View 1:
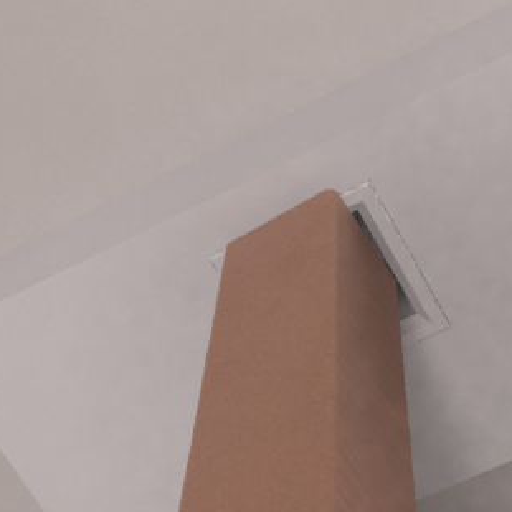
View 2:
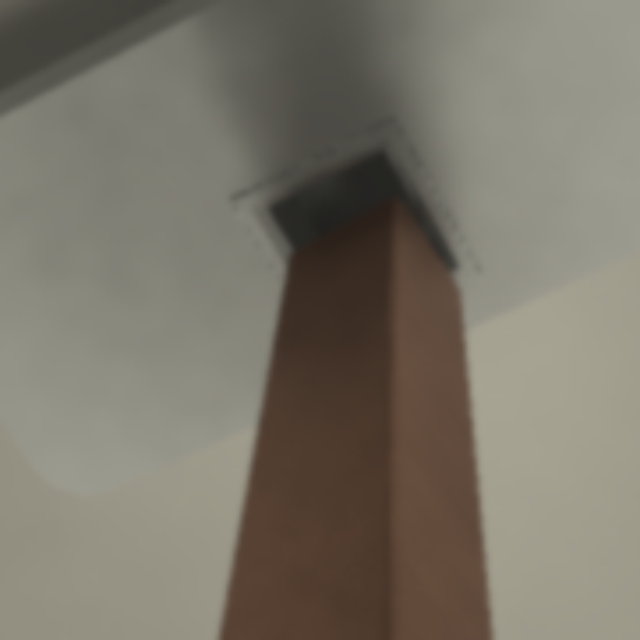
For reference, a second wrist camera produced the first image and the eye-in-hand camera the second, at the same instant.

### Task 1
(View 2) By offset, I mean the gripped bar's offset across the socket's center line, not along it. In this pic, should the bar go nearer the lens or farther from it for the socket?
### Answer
Nearer
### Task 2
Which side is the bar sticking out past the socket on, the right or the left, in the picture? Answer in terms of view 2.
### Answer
right
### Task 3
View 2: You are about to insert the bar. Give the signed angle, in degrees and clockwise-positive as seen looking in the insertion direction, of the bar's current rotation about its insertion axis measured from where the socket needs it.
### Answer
-3.5°
